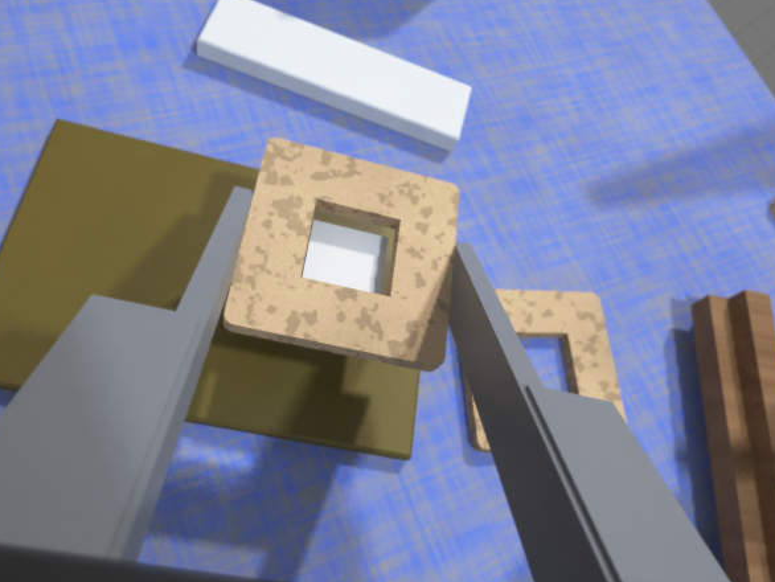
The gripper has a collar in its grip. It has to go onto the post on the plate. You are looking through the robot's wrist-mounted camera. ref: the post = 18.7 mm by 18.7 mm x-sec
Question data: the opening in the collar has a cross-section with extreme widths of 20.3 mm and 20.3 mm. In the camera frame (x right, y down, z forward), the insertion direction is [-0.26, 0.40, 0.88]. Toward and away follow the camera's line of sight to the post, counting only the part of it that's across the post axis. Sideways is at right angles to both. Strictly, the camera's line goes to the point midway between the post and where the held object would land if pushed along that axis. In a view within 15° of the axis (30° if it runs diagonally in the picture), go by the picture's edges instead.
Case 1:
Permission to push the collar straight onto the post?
Yes. It's lined up and straight, so push it straight on.
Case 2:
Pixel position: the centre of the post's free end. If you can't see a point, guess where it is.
(345, 262)
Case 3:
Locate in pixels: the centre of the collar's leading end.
(348, 256)
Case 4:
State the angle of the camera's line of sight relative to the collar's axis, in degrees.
29 deg
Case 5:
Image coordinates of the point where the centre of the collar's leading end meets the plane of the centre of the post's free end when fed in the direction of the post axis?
(345, 262)
